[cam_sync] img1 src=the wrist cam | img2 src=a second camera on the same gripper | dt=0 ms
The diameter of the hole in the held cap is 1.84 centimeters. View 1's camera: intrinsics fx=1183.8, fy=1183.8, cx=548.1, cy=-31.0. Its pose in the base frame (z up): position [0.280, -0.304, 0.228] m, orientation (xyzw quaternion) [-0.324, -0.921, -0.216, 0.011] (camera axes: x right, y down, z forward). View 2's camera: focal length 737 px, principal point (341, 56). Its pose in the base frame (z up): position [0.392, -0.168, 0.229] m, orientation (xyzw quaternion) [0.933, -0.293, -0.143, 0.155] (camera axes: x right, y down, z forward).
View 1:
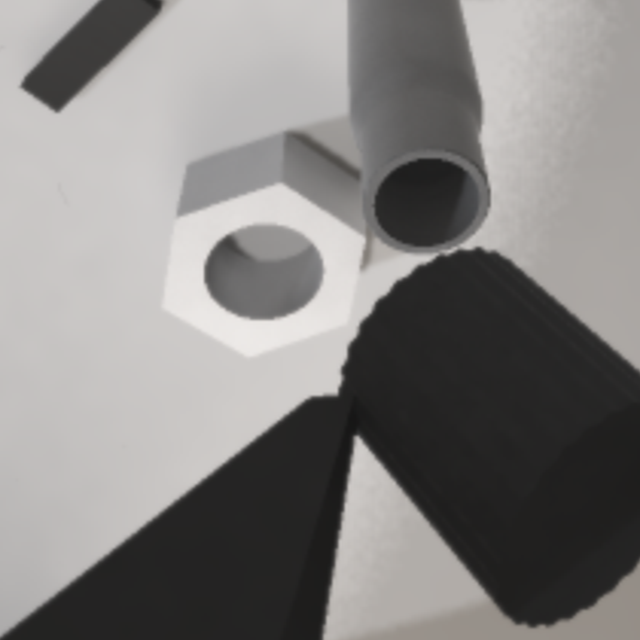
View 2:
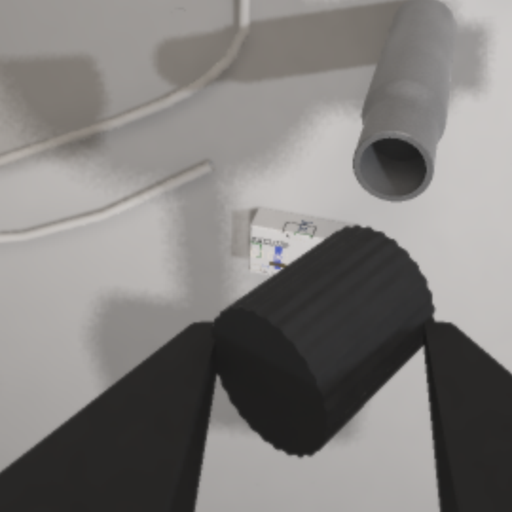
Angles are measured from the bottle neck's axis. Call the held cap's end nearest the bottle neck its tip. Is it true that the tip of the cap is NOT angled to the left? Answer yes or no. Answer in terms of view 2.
yes

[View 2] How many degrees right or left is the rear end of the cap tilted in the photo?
29° left.

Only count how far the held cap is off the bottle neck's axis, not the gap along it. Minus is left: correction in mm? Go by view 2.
-1.8 mm

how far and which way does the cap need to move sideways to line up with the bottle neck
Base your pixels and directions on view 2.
1.8 mm left

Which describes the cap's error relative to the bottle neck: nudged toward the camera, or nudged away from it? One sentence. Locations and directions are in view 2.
It's nudged away from the camera.

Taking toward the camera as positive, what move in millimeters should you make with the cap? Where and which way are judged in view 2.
4.3 mm
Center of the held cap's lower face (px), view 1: (436, 346)
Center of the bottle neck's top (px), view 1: (427, 203)
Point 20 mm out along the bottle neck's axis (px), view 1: (438, 296)
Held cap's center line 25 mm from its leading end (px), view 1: (581, 493)
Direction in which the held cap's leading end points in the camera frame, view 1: [-0.62, -0.34, 0.71]
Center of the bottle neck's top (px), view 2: (392, 167)
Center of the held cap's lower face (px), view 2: (376, 288)
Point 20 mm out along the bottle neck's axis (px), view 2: (381, 220)
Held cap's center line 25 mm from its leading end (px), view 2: (278, 371)
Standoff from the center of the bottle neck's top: 34.0 mm
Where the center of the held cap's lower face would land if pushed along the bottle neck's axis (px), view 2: (397, 186)
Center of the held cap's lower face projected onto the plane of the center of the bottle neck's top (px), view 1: (417, 176)
